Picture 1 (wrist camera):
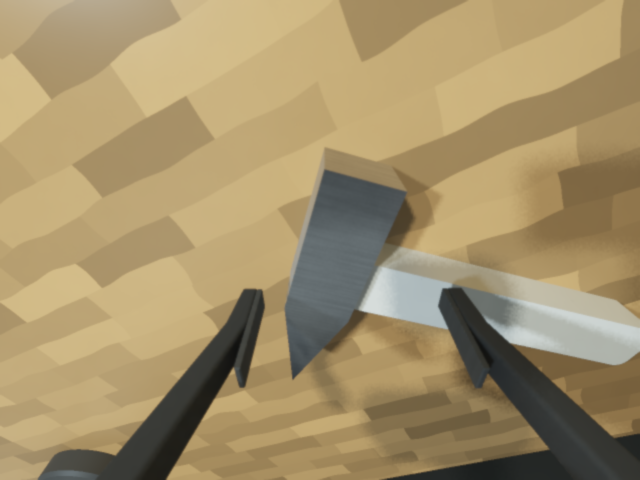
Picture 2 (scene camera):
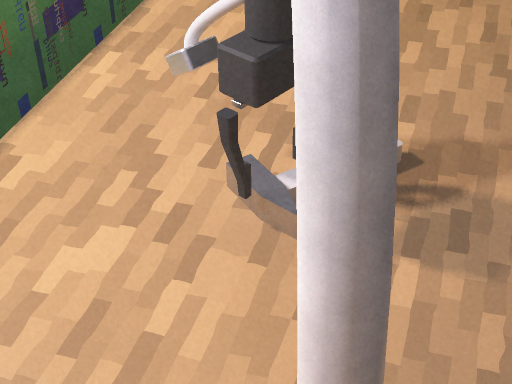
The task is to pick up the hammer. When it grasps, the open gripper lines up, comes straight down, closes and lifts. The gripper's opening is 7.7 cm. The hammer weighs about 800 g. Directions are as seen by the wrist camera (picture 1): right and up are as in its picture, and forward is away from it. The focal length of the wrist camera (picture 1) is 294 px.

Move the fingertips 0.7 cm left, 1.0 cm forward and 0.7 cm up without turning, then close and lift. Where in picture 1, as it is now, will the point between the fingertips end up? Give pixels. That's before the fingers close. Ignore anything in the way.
(333, 277)

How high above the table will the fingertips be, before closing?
2.2 cm

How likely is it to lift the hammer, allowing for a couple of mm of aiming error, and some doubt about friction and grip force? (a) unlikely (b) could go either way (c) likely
b

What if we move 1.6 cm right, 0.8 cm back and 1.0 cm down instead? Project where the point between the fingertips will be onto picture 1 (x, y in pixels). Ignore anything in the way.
(393, 325)

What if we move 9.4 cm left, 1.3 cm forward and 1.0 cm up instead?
(154, 271)
